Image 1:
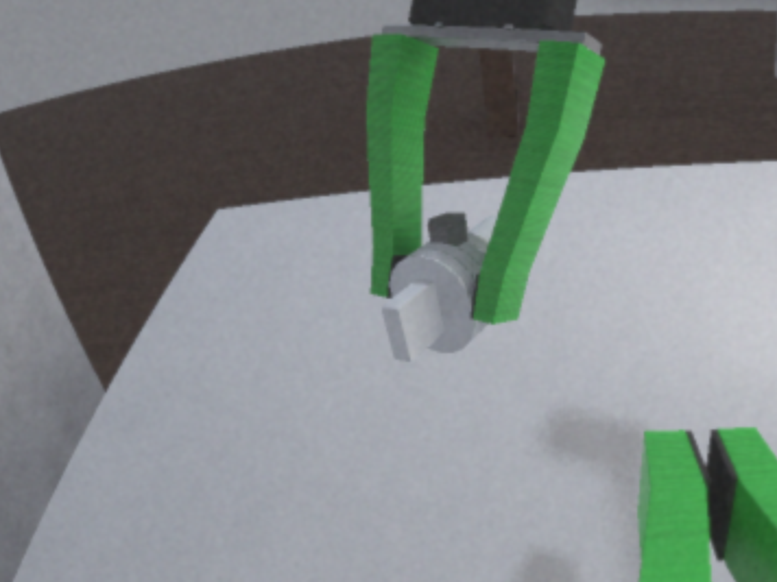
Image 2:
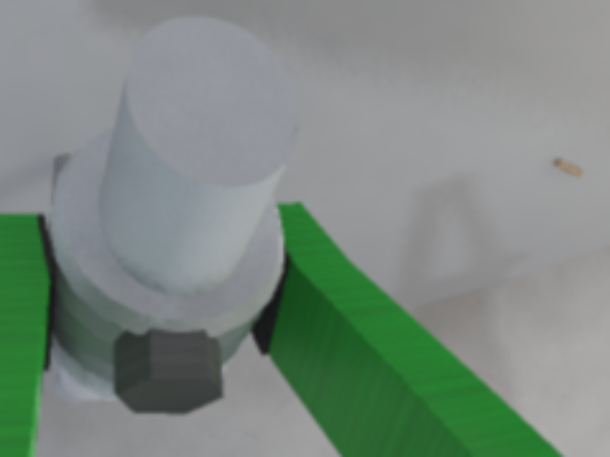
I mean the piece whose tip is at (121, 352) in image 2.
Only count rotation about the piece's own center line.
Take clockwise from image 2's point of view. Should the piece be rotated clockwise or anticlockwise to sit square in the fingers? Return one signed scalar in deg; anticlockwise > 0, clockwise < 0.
7
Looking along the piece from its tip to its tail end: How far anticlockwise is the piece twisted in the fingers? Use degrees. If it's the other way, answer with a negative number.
7
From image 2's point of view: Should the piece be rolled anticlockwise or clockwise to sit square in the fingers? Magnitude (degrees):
7° anticlockwise
